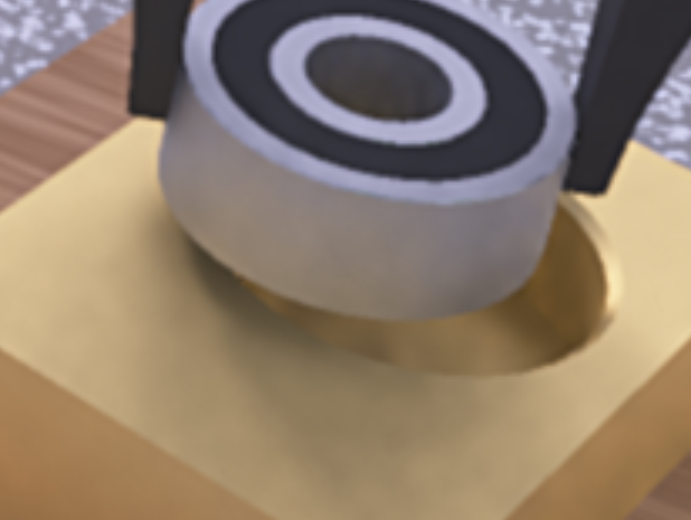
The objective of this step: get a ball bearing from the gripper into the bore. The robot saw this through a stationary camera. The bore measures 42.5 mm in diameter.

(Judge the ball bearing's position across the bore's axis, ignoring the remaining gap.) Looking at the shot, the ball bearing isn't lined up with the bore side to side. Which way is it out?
Left

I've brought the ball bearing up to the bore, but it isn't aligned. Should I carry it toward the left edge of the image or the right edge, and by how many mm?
The right edge, 7.6 mm

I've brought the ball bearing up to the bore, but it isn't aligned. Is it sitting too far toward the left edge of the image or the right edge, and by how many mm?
The left edge, 7.6 mm
